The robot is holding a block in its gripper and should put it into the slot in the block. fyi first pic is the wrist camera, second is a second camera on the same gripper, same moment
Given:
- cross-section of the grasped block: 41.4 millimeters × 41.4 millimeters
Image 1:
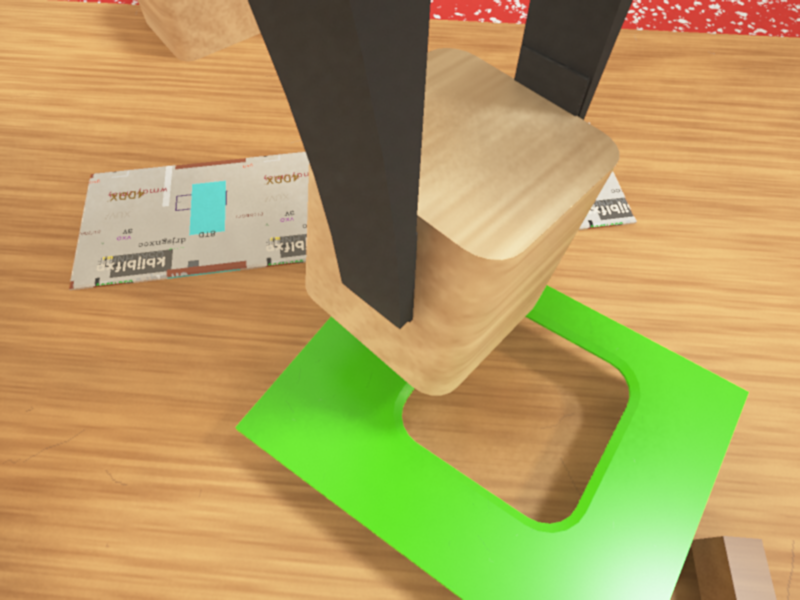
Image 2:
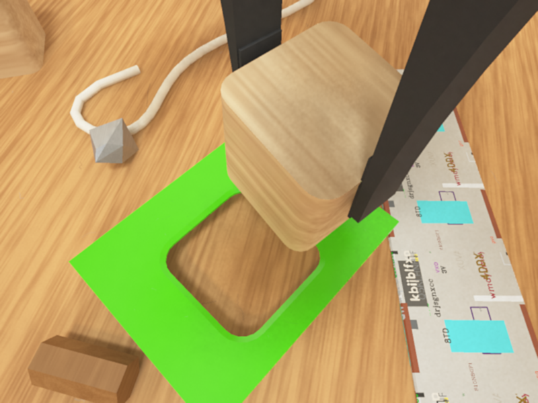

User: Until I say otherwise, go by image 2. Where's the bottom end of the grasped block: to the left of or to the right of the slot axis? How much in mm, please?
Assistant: 20.7 mm right

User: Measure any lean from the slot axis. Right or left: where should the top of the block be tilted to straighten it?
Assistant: left

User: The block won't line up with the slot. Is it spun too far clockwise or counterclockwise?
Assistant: It's spun 7° too far clockwise.

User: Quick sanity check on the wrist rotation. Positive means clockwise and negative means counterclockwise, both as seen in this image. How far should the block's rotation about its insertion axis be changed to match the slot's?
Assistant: -7°

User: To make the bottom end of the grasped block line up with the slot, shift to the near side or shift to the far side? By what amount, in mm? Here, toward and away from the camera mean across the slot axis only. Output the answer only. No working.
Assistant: 20.6 mm to the near side

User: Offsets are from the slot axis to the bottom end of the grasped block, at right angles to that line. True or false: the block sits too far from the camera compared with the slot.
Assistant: True

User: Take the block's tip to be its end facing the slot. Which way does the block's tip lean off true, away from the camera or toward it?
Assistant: Away

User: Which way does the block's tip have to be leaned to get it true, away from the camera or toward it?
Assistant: Toward
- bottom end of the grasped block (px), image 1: (424,287)
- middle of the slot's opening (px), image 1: (518,399)
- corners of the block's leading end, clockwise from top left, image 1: (293,282), (414,196), (547,292), (437,408)
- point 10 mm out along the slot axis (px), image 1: (526,382)
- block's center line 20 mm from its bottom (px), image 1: (442,228)
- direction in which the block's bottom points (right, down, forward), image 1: [-0.14, 0.60, 0.79]
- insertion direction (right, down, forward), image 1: [0.00, 0.54, 0.84]
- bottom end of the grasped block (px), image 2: (303,176)
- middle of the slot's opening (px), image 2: (243,255)
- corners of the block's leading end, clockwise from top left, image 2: (219,166), (309,107), (387,187), (297,259)
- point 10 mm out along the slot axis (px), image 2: (241,243)
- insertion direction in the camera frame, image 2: [0.00, 0.54, 0.84]
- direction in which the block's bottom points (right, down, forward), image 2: [-0.05, 0.40, 0.91]
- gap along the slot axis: 21.5 mm
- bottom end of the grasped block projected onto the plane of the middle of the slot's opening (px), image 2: (299,208)
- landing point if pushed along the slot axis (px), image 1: (421,332)

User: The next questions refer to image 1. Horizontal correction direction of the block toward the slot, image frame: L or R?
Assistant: R

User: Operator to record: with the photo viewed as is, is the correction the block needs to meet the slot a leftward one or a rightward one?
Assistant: Rightward
